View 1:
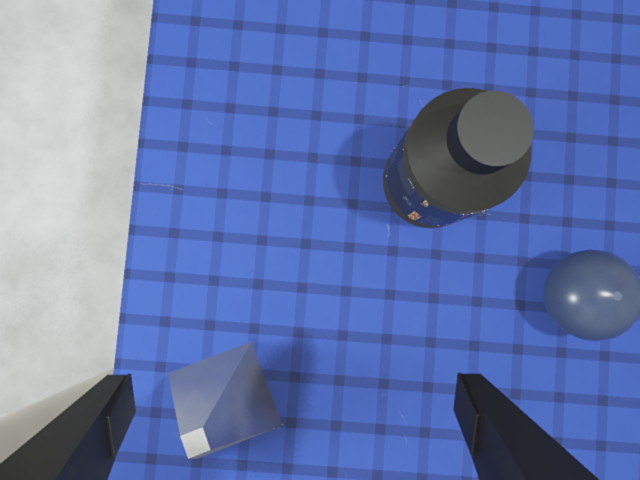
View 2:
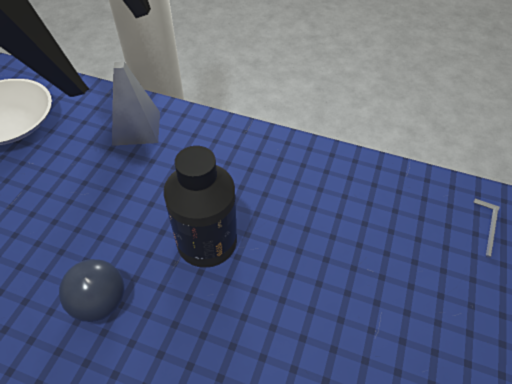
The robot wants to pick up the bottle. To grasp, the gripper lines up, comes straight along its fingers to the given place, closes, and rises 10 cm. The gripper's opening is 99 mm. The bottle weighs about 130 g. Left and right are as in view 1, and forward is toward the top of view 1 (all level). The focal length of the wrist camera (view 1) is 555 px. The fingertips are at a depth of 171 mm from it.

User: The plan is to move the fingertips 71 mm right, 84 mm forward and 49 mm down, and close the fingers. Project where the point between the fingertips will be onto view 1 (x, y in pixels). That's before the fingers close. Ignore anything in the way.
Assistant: (471, 159)

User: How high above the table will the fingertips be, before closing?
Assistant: 78 mm

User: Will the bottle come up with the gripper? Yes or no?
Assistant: Yes

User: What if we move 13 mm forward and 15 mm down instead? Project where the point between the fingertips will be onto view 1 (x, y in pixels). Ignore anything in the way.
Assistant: (296, 343)

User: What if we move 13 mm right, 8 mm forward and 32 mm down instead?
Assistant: (332, 352)

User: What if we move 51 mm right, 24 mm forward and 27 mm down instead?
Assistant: (439, 310)

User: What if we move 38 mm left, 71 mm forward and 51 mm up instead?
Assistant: (123, 115)

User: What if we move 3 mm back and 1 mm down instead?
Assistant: (295, 400)

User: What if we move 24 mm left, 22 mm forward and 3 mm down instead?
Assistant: (220, 318)

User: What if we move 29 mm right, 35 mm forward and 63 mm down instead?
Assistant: (366, 279)
